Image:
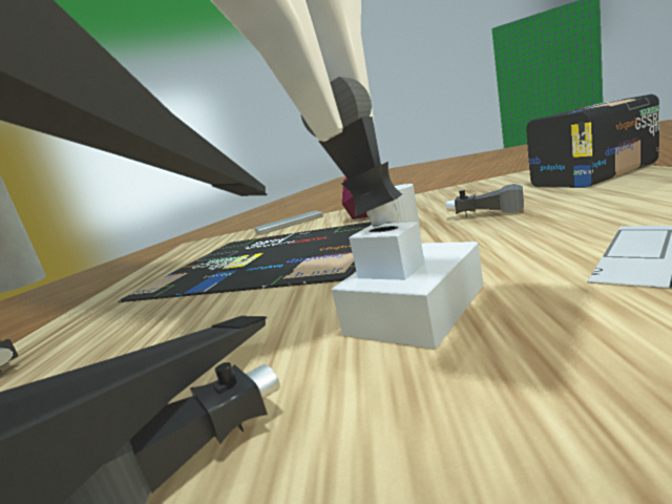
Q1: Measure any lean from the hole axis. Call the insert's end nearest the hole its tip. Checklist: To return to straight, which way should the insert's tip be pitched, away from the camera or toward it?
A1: The tip should be pitched 4° away from the camera.
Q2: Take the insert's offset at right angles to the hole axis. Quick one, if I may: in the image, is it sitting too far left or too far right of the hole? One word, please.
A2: right
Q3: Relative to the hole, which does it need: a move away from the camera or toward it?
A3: toward
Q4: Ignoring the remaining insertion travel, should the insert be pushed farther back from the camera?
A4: No.
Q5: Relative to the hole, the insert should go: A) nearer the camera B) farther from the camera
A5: A
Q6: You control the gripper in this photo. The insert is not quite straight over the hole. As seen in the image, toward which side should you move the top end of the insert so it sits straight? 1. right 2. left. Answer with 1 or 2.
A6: 1
